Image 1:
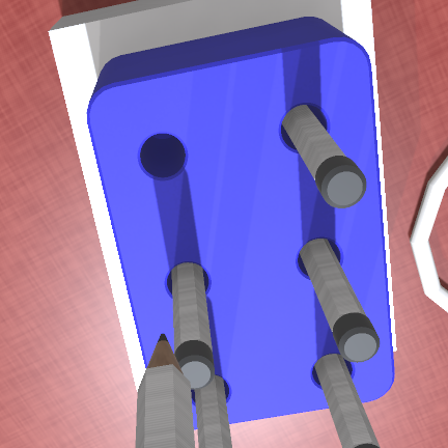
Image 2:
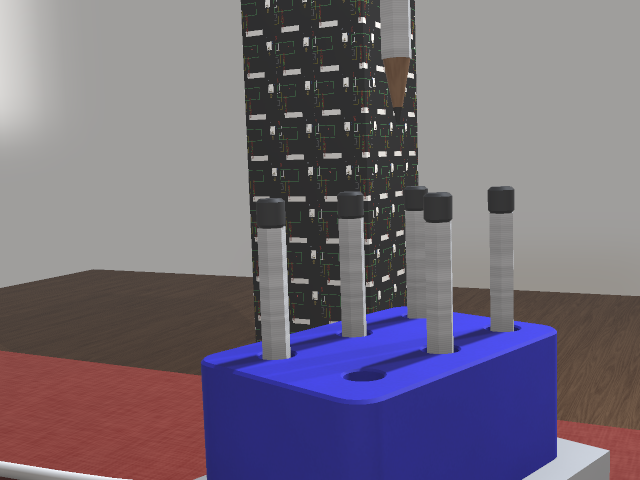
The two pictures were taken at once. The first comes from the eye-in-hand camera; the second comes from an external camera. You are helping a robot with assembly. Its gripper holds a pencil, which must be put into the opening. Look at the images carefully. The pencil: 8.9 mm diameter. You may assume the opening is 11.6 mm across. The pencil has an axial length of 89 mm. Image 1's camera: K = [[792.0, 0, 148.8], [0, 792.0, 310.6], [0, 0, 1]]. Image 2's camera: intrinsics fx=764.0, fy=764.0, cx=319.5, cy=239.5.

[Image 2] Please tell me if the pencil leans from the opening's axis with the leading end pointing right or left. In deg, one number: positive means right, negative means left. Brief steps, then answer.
Leading end at (398, 123)
30 mm back along its center line: (395, 13)
If it were straight, that would be at (395, 13)
The difference has a component of 0.3 px left
At about 3.65 px/mm, that's 0.3 / 3.65 = 0.1 mm
Its back end leans asin(0.1 / 30) = 0° that way
Answer: 0
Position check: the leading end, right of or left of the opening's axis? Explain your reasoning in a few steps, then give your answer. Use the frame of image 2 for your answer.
Leading end at (398, 123), opening at (363, 374)
Gap along the axis ≈ 69.3 mm
Pushed straight in, it lands at (403, 365)
Its miss has a component of 40.3 px right
Scale that way ≈ 3.53 px/mm
Offset = 40.3 / 3.53 = 11.4 mm
Answer: right
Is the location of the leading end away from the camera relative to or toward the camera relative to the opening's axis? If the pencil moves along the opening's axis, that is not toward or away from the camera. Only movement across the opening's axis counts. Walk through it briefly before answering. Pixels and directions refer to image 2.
Image 2: leading end at (398, 123), opening at (363, 374)
Image 1: leading end at (162, 335), opening at (162, 156)
Let g be the gap along the axis, d the offset away from image 2's camera, and s the offset to the right in image 2
s ≈ 11.4 mm
In image 2 it looks 69.0 mm out along the axis: 0.96 g + 0.28 d - 0.01 s = 69.0
In image 1 it looks -0.3 mm across the axis (right is positive): 0.77 d - 0.63 s = -0.3
Solving: g = 69.4 mm, d = 8.9 mm
Answer: away
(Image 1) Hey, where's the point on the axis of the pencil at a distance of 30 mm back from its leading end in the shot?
(164, 429)
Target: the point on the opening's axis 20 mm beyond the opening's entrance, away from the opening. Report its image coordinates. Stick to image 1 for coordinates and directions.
(163, 179)
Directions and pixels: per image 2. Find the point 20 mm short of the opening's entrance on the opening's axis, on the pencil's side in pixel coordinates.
(361, 304)
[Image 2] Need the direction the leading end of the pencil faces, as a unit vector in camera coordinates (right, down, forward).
[0.04, 0.99, 0.10]
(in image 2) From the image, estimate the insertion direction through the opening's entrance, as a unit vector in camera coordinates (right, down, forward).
[0.03, 0.99, 0.11]
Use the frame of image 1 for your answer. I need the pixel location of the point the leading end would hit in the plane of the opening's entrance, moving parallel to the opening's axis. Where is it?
(162, 210)
